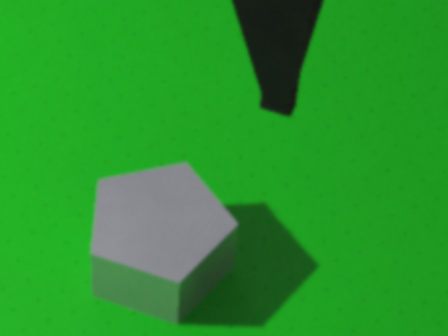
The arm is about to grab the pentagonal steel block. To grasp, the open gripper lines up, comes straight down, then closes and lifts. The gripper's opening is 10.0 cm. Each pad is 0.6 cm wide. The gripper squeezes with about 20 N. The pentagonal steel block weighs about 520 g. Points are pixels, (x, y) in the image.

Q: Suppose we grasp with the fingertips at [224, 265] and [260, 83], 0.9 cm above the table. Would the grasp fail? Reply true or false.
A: true
